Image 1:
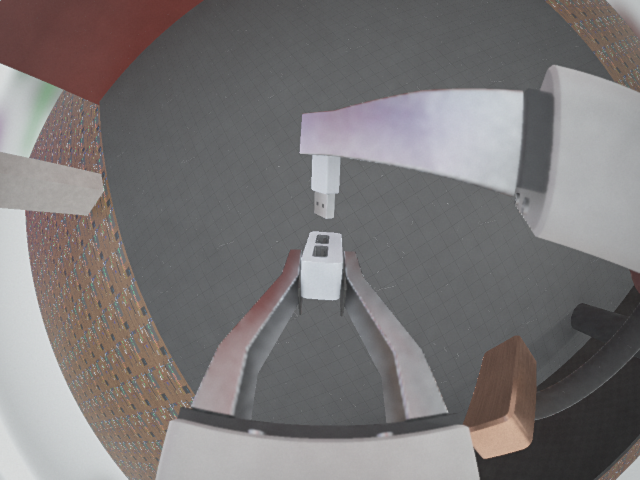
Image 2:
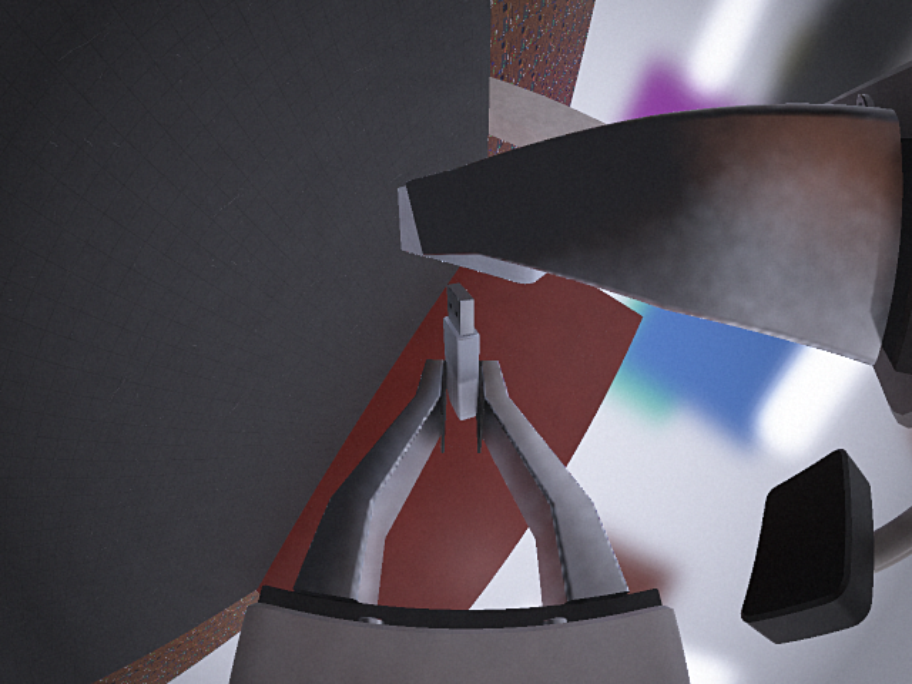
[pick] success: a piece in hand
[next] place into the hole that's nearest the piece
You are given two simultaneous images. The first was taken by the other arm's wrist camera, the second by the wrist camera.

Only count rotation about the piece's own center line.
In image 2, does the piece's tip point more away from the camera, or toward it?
Toward
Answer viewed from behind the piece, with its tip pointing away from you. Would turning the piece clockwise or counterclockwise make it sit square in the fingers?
Counterclockwise
